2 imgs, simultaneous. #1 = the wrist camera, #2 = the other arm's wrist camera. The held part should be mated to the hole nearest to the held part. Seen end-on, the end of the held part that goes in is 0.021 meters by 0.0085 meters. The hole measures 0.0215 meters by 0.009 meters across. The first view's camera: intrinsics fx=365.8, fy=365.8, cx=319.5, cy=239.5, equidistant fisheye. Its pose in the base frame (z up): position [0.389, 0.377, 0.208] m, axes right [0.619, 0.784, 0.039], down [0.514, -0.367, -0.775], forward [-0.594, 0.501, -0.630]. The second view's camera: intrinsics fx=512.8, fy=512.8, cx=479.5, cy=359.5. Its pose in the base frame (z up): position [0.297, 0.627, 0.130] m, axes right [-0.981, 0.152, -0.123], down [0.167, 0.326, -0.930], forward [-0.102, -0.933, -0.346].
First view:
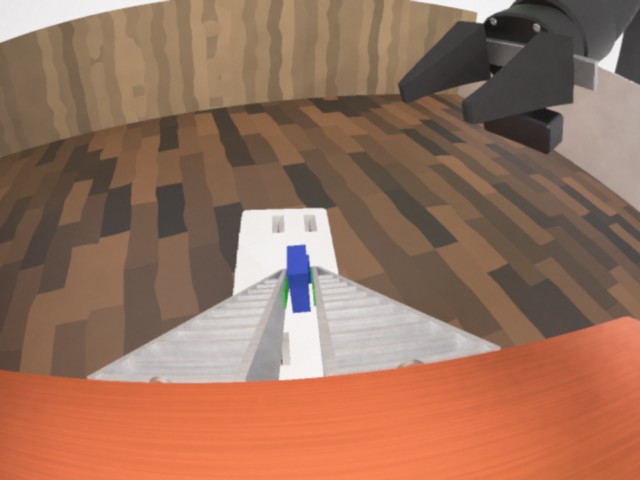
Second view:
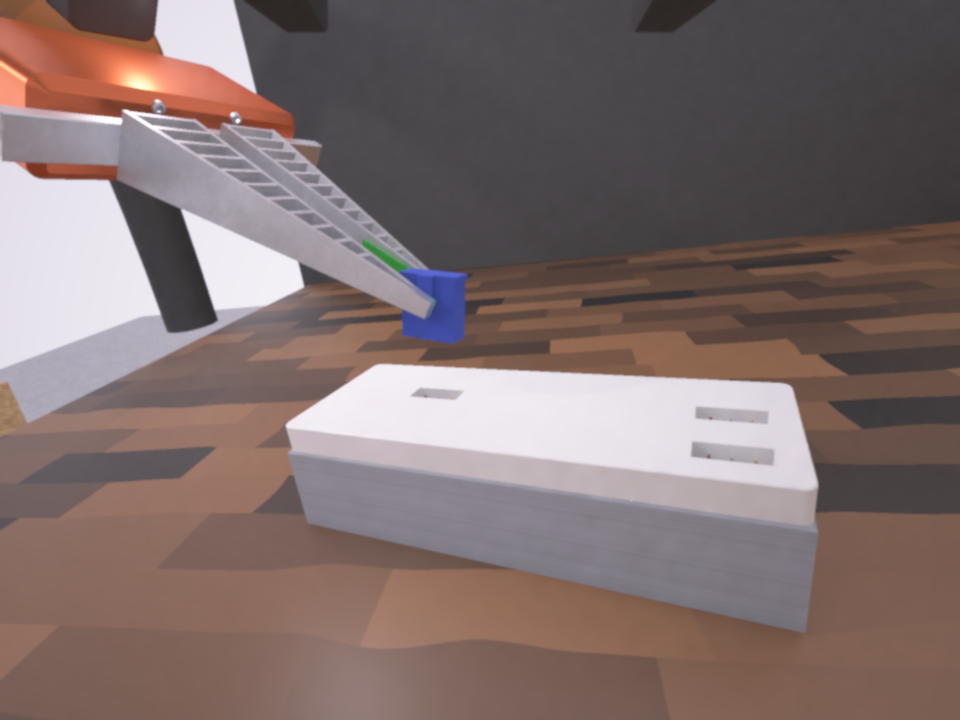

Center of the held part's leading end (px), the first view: (301, 298)
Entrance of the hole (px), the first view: (281, 348)
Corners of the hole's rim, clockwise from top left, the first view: (272, 332), (288, 331), (290, 365), (272, 366)
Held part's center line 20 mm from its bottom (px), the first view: (297, 264)
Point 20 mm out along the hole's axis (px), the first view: (279, 325)
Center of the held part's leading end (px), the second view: (433, 336)
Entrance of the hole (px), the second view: (436, 393)
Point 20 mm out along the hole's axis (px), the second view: (429, 347)
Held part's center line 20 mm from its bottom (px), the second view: (433, 282)
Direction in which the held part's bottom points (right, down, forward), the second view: [-0.03, 0.95, 0.33]
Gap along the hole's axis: 28.5 mm
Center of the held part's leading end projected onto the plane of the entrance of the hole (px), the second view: (444, 407)
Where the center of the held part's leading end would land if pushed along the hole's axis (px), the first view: (301, 333)
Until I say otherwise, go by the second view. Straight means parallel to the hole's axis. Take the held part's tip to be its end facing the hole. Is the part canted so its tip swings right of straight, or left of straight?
Left
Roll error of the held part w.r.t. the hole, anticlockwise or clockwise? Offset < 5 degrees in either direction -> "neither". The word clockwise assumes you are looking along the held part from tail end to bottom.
neither
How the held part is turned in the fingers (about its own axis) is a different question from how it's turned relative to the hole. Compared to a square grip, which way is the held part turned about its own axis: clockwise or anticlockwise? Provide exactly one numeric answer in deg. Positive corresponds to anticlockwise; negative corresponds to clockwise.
0
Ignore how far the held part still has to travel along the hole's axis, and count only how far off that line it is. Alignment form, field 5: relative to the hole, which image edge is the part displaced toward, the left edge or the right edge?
Right edge
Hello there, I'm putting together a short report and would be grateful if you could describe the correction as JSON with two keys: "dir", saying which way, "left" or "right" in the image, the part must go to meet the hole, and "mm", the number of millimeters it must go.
{"dir": "left", "mm": 2.2}
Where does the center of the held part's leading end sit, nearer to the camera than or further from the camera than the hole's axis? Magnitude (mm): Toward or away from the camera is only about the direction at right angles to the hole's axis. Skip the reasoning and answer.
Nearer, 14.4 mm
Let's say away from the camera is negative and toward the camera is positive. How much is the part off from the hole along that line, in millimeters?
+14.4 mm
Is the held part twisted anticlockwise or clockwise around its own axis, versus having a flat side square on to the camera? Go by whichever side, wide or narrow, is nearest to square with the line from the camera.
Clockwise
